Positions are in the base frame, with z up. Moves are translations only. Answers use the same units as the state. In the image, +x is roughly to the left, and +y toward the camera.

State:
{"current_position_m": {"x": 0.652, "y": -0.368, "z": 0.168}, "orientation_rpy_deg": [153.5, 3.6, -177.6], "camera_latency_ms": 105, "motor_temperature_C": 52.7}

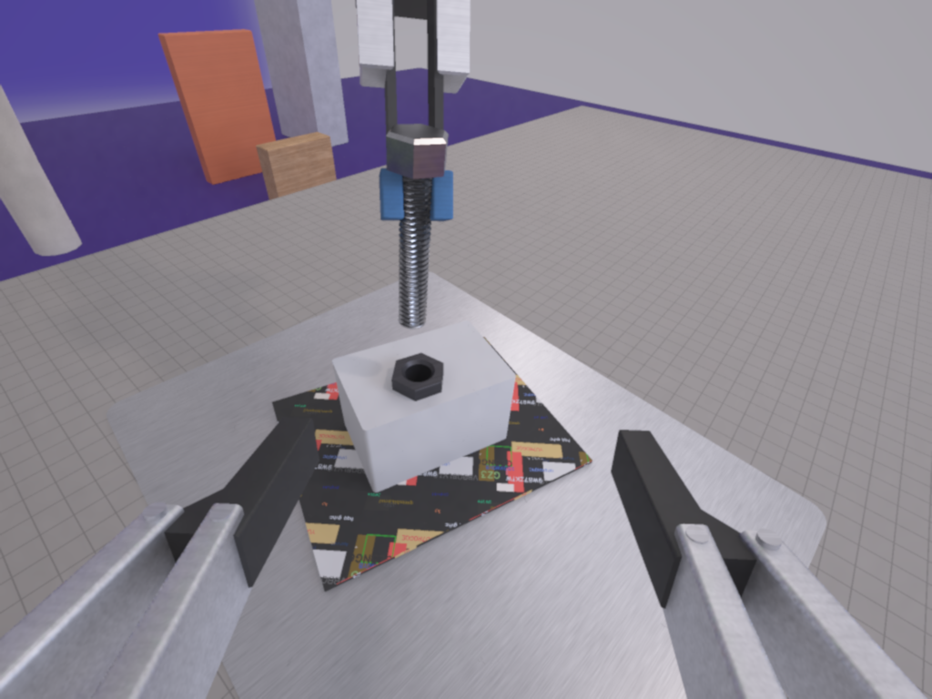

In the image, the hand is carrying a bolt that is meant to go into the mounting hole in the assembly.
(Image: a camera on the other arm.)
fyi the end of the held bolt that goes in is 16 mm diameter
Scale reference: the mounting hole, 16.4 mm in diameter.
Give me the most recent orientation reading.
[153.5, 3.6, -177.6]
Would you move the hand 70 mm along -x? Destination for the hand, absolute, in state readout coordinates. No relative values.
{"x": 0.582, "y": -0.368, "z": 0.168}
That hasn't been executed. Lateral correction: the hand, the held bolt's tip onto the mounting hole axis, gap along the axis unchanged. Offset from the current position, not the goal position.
{"x": -0.002, "y": 0.005, "z": 0.000}
